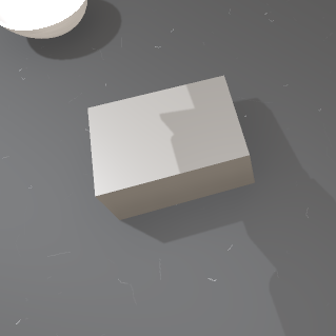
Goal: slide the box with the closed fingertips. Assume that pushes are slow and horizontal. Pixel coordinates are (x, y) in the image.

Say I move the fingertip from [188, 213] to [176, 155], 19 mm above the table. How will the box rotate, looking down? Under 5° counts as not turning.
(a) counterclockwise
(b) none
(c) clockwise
b
